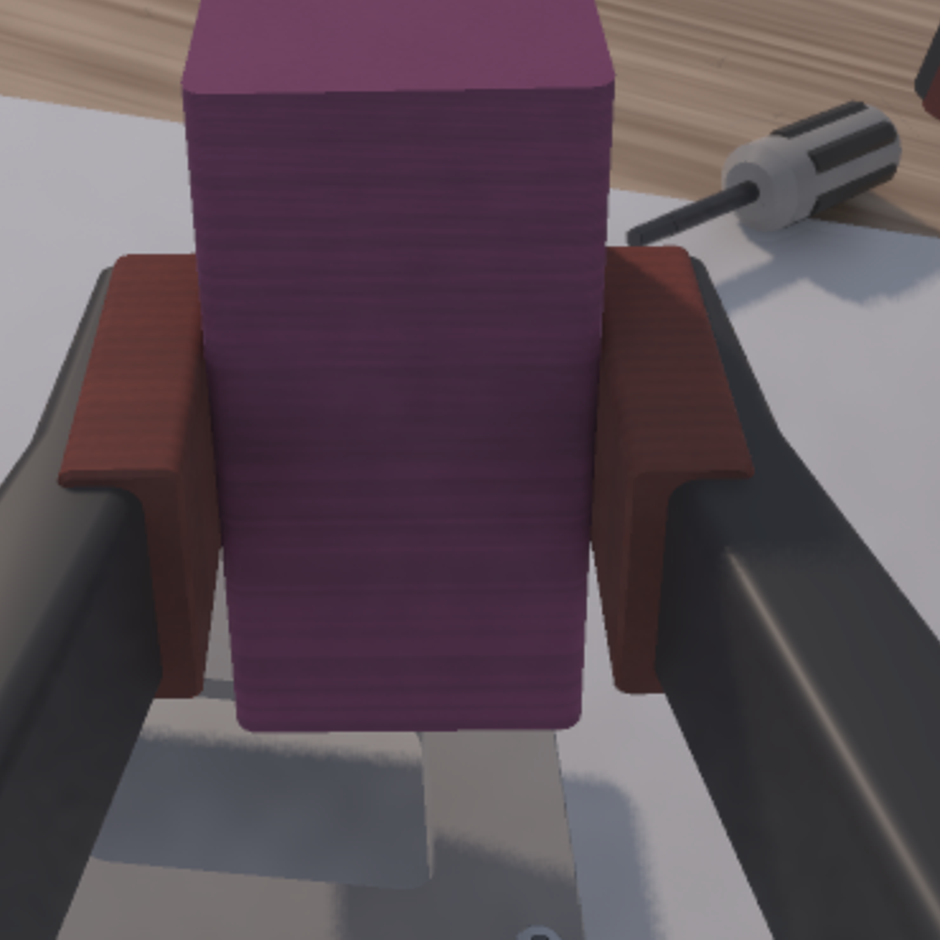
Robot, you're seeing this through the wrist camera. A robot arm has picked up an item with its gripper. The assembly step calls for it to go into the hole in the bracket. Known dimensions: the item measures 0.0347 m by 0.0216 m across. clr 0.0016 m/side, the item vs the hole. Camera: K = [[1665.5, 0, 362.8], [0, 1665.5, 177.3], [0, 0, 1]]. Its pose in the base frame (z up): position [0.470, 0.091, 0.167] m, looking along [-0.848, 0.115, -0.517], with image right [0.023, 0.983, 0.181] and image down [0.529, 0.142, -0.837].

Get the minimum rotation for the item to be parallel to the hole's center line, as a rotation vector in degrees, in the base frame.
[-12, 3, 0]
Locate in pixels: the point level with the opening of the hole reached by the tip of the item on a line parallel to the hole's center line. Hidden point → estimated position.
(375, 764)
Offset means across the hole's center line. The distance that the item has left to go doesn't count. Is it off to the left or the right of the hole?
right
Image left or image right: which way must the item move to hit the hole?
Image left
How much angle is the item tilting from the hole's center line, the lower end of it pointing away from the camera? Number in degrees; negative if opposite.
0
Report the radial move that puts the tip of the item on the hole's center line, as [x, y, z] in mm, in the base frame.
[2.9, -12.8, 0.0]
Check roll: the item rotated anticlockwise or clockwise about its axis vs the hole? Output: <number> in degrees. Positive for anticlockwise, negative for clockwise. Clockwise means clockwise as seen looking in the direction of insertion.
-2
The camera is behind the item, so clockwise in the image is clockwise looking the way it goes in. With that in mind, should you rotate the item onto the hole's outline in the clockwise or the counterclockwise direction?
Rotate it in the counterclockwise direction.
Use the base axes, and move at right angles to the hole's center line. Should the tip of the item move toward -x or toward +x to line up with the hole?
+x
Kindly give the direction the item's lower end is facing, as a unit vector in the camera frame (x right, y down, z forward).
[0.03, 0.87, 0.49]
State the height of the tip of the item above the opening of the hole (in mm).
18 mm
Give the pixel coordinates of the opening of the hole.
(260, 774)
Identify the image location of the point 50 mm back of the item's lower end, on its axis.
(400, 245)
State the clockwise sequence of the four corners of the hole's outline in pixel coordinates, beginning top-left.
(98, 666), (425, 701), (438, 892), (70, 858)
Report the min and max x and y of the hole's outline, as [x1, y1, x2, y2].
[70, 666, 438, 892]
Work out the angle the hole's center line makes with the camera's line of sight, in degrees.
39°
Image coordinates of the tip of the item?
(407, 651)
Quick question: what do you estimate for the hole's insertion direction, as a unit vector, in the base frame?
[0.00, 0.00, -1.00]
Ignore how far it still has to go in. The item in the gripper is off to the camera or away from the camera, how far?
Away from the camera, 5 mm.
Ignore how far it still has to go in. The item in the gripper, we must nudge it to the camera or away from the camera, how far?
To the camera, 5 mm.
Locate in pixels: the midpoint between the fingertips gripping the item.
(402, 355)
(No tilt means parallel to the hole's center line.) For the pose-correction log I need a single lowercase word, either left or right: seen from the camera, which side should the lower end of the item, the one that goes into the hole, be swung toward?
left
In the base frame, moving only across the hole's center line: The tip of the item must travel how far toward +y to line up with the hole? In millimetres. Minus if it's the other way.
-13
